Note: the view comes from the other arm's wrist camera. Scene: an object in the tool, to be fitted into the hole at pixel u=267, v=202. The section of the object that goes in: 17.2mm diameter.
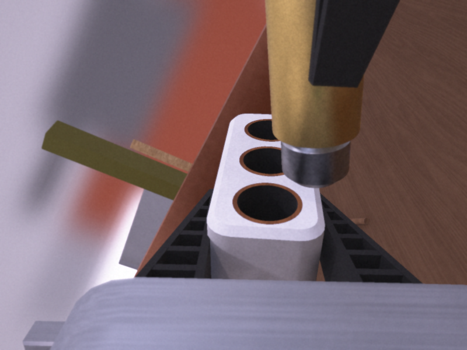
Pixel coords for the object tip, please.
(314, 175)

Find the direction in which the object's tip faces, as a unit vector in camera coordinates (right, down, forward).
[0.10, 0.84, 0.53]

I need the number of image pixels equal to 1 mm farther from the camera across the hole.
2.0

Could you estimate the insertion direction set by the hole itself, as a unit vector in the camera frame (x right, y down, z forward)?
[0.00, 0.84, 0.54]

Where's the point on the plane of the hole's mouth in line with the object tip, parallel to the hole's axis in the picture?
(310, 210)

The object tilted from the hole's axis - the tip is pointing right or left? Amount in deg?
Right, 6 deg

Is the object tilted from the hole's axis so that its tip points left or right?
Right

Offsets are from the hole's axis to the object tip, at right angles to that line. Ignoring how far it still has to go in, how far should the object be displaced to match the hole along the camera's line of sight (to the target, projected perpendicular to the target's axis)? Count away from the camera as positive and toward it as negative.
+1.7 mm

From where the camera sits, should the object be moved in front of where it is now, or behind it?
behind
